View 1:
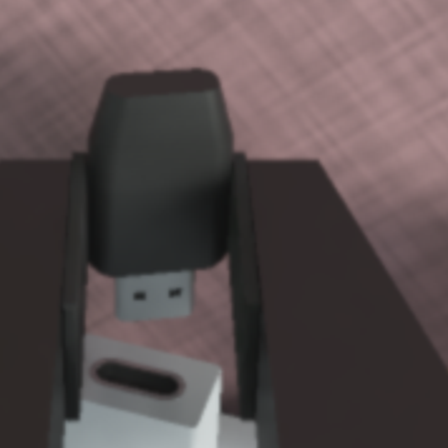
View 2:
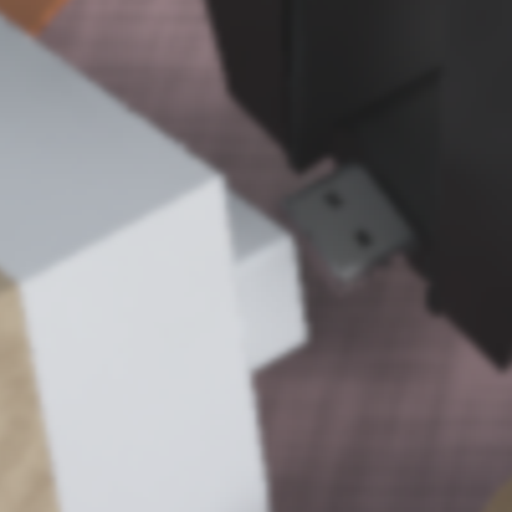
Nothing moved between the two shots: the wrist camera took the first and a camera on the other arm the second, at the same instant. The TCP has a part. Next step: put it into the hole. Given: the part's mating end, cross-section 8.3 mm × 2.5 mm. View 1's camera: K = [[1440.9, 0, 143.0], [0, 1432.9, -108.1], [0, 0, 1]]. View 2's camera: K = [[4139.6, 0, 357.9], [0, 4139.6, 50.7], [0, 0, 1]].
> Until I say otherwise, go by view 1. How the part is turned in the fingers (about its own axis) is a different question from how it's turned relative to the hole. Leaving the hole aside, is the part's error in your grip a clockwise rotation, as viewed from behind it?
No
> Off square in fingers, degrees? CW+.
-10°
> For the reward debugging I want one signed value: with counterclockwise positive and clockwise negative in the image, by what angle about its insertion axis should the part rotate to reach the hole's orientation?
-28°
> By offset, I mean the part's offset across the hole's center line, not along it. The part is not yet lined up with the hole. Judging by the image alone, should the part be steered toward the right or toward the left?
Toward the left
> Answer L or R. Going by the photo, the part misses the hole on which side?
R
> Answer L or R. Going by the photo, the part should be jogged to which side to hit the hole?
L
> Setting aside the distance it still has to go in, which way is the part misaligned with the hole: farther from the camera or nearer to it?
Farther
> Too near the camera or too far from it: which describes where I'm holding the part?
Too far from it.
